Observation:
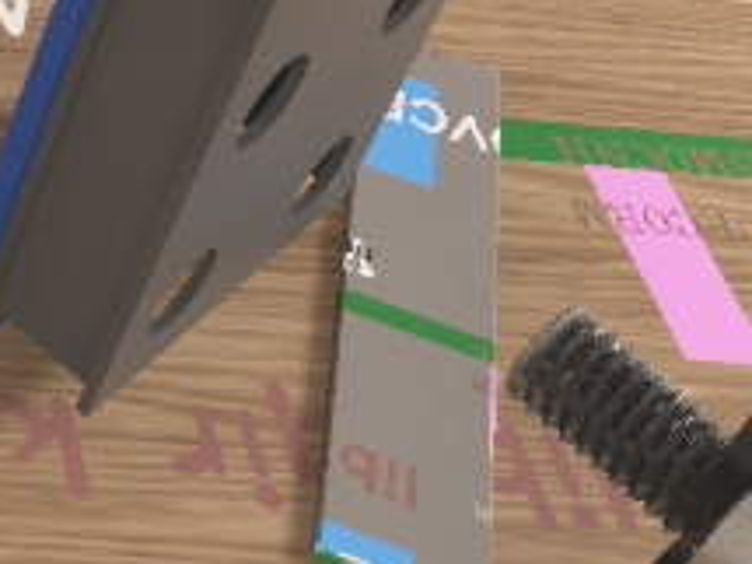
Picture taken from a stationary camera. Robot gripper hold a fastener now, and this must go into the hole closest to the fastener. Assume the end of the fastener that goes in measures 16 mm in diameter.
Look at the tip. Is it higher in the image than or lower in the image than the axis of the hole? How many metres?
lower, 0.0055 m
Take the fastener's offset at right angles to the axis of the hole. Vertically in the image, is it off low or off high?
Low
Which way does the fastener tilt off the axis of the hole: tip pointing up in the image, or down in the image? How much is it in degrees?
up, 5°
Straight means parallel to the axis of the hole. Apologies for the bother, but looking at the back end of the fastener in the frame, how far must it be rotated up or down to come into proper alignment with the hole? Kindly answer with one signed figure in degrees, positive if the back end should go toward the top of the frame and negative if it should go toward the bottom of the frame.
+5°
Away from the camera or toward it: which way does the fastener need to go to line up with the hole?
toward
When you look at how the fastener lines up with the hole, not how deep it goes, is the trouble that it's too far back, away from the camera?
Yes
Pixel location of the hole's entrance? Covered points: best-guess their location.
[272, 101]
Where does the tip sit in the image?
[541, 346]
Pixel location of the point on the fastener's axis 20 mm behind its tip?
[673, 459]
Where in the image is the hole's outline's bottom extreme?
[237, 149]
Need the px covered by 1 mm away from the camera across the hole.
1.7
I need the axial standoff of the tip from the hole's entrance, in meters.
0.0456 m
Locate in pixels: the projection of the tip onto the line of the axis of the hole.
[564, 311]
